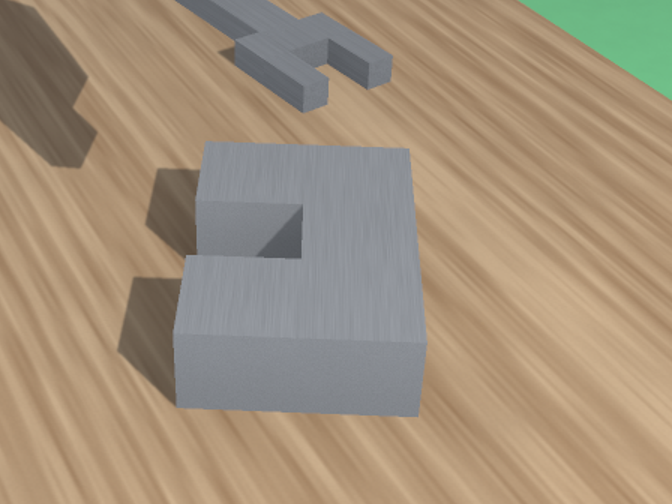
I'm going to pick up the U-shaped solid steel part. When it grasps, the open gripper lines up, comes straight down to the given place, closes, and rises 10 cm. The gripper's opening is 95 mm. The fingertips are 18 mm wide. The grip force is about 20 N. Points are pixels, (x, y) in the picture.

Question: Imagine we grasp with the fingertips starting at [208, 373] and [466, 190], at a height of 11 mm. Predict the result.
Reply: A finger hits the U-shaped solid steel part on the way in.
